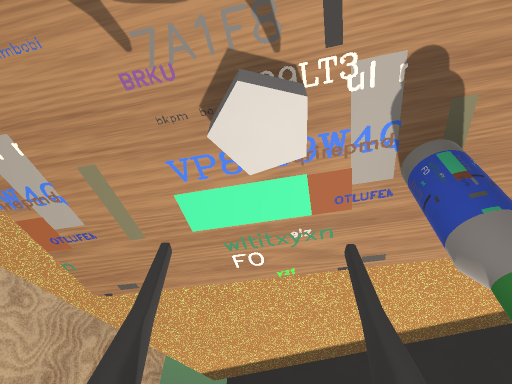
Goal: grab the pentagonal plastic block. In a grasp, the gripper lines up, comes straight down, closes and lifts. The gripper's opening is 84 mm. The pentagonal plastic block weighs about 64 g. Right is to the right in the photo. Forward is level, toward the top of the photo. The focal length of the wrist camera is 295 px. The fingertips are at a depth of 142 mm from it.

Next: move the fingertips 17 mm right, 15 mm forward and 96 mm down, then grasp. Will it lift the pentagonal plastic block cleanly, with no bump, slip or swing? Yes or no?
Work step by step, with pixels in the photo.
Open fingertips: [222, 124] and [343, 125]
Their height above the table: 12 mm
Way in: a finger hits the pentagonal plastic block at [221, 135].
Answer: No

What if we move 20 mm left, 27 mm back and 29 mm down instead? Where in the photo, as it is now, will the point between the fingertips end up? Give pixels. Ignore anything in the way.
[225, 238]

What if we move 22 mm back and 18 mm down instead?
[257, 247]

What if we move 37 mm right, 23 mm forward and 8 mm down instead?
[339, 201]

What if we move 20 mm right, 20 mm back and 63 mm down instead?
[288, 194]

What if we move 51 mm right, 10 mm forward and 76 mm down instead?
[337, 146]

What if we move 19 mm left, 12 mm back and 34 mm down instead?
[226, 215]
